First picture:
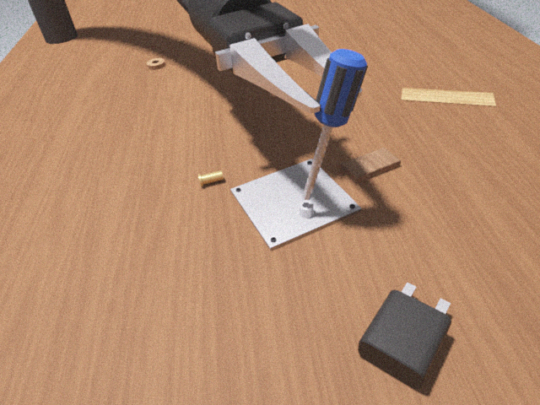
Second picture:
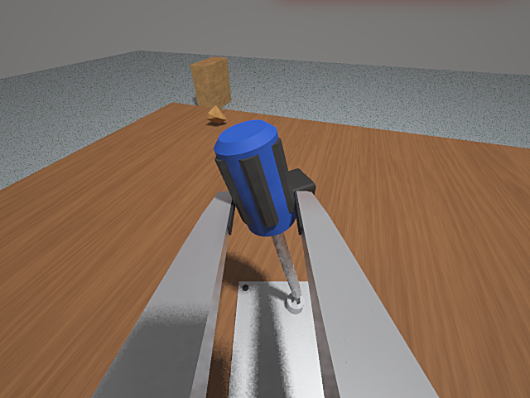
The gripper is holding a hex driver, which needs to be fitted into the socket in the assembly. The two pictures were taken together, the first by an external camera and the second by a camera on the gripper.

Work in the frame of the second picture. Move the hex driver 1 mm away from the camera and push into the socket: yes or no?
No. That move goes the wrong way. Tilt the hex driver's upper end 15° right, pivoting on its tip. Move the hex driver 1 mm towards the camera. Then push it straight in.
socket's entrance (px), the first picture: [306, 205]
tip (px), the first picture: [306, 198]
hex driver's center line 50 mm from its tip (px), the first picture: [322, 144]
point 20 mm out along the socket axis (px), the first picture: [305, 186]
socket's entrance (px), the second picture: [295, 300]
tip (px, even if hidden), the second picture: [297, 293]
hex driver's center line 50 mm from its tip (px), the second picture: [281, 246]
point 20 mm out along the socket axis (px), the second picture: [298, 286]
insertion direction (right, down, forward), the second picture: [0.00, 0.75, 0.66]
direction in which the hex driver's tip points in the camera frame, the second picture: [0.26, 0.76, 0.60]
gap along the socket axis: 8 mm
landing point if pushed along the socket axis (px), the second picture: [296, 299]
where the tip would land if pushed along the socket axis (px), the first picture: [306, 205]

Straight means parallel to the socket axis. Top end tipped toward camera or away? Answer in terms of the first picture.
away

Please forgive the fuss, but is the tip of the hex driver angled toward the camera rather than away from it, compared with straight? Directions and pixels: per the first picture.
Yes
